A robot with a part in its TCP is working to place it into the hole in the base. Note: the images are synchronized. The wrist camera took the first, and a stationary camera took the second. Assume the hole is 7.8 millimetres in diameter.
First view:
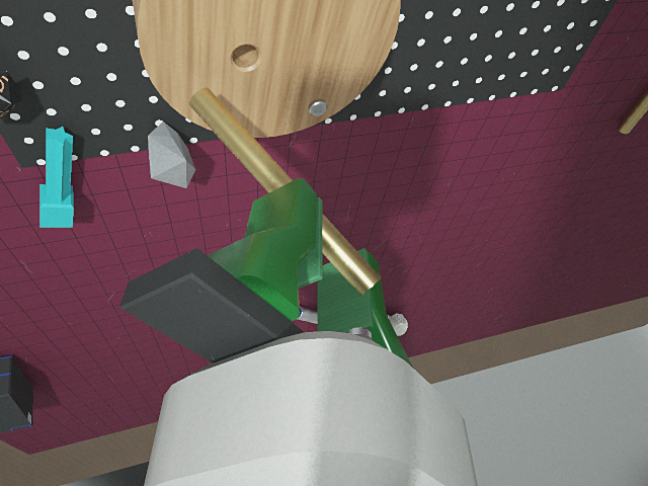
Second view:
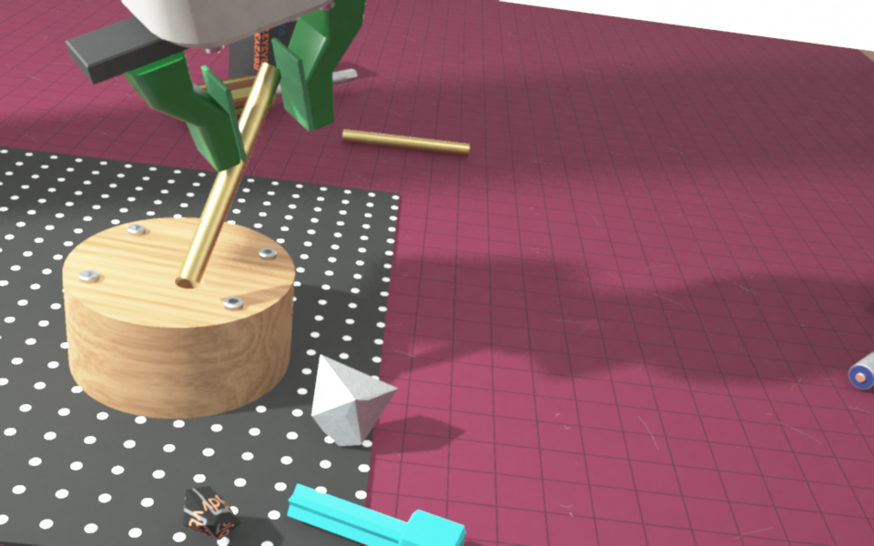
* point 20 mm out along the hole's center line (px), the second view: (189, 227)
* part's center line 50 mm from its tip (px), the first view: (317, 228)
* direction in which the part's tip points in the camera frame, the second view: [-0.36, 0.93, -0.02]
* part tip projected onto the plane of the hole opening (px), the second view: (189, 306)
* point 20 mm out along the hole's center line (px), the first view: (261, 104)
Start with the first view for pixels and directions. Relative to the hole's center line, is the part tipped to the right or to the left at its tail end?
right
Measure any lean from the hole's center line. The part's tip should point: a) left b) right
b
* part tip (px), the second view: (189, 279)
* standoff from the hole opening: 0.0102 m
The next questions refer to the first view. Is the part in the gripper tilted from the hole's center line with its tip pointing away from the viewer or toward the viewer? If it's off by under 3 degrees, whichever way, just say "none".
toward
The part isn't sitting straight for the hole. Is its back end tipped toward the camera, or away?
Away
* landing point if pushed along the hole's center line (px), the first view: (194, 74)
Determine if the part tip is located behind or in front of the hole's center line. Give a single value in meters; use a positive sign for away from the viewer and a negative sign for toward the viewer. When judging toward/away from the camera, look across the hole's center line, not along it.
0.0014
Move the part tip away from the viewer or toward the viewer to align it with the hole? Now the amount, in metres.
toward, 0.0014 m
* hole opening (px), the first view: (246, 58)
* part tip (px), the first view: (199, 97)
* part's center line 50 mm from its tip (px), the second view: (247, 130)
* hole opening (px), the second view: (189, 281)
